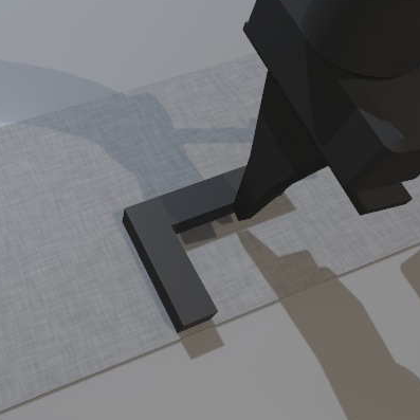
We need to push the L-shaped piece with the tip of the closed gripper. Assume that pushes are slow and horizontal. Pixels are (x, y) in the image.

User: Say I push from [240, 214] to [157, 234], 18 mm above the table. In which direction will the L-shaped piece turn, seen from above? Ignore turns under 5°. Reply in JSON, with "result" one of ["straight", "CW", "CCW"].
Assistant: {"result": "straight"}
